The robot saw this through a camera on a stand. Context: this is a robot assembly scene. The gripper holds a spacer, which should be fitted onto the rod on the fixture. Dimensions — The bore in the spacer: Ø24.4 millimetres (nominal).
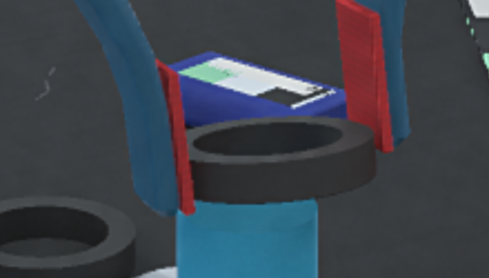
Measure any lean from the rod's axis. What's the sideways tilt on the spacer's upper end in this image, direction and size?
Left, 5°

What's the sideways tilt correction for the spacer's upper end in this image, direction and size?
Right, 5°

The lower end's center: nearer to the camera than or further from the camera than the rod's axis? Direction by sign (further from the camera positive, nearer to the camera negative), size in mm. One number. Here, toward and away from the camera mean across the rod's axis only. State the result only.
-1.4

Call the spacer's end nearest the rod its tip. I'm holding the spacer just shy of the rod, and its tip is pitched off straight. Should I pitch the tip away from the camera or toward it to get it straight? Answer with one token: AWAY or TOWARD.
AWAY

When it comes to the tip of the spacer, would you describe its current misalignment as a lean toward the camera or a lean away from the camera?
Toward
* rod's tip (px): (246, 206)
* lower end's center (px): (270, 178)
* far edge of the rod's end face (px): (247, 180)
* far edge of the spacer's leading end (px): (271, 155)
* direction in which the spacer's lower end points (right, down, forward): [0.09, 0.99, 0.08]
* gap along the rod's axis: 5.3 mm
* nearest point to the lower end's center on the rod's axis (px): (246, 175)
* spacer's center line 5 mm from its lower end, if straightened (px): (270, 149)
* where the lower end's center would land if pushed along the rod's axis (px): (270, 209)
